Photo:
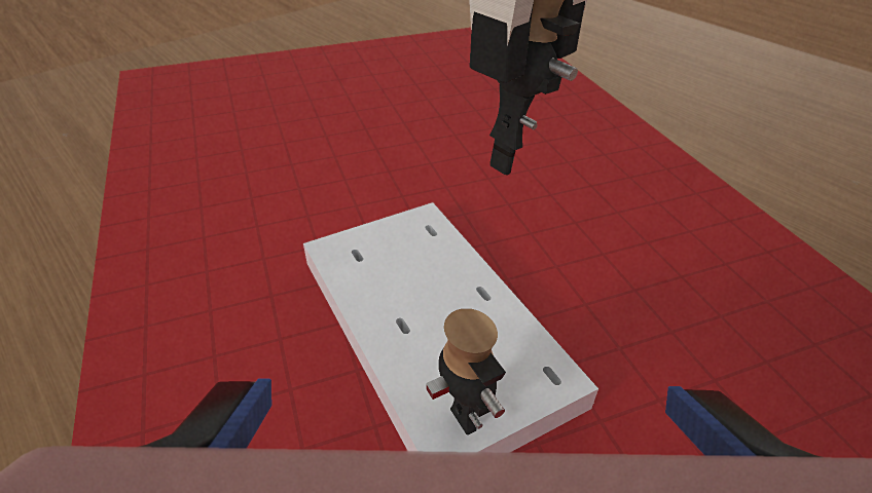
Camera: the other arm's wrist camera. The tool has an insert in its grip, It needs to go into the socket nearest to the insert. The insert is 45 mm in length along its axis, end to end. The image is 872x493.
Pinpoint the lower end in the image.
[499, 169]
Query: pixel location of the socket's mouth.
[483, 293]
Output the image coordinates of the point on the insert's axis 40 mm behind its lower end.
[533, 9]
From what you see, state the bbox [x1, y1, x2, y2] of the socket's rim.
[476, 286, 491, 300]
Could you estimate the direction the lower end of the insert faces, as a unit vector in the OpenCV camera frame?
[-0.11, 0.78, 0.62]
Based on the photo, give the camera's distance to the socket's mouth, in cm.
18.3 cm
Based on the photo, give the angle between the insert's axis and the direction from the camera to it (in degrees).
60.7°
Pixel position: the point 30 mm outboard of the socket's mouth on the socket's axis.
[490, 222]
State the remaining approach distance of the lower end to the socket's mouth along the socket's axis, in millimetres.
51 mm
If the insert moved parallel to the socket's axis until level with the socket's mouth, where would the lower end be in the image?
[485, 302]
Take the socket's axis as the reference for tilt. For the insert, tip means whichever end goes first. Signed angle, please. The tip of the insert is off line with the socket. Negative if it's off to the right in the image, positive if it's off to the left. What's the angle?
5.3°
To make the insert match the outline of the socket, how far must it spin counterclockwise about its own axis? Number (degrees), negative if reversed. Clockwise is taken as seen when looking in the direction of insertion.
-13.4
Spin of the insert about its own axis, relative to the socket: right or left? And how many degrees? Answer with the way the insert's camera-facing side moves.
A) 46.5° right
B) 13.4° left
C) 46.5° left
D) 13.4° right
D
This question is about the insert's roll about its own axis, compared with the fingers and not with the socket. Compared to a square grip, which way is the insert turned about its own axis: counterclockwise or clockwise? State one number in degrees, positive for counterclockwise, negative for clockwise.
-1.7
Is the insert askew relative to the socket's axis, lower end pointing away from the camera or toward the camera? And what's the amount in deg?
toward, 3.7°
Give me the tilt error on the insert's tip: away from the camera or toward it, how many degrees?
Toward the camera, 3.7°
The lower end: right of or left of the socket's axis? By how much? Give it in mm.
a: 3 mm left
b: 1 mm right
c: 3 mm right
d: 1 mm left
b
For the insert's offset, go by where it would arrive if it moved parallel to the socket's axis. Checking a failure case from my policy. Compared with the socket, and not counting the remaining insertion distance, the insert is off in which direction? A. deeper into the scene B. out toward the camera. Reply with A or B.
B
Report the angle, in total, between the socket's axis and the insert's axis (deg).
6.4°
